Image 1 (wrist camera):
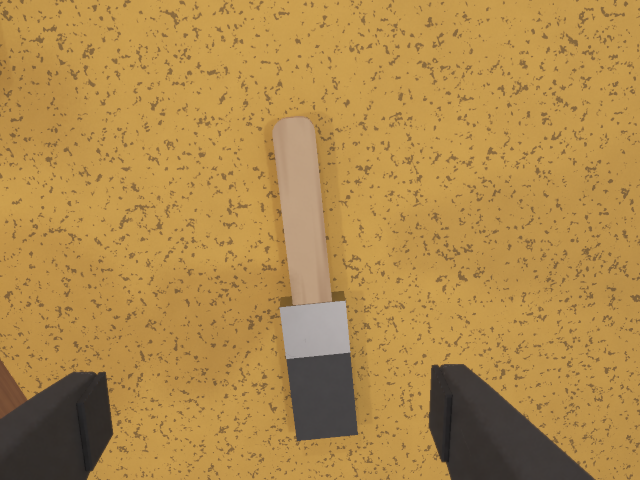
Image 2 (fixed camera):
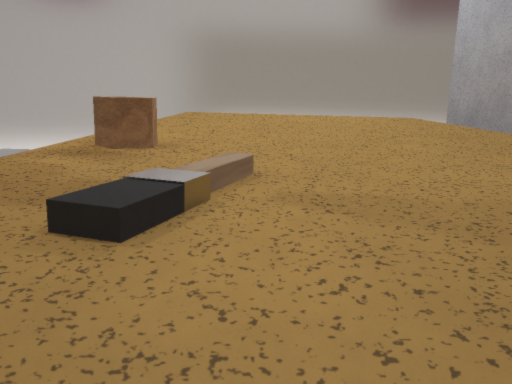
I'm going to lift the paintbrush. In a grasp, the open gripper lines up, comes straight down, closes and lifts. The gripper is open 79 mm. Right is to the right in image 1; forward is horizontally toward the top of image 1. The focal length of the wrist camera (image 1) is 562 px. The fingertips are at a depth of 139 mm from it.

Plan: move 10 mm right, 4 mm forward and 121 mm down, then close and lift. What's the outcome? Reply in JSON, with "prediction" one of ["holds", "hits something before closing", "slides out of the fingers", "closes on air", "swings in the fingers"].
{"prediction": "holds"}
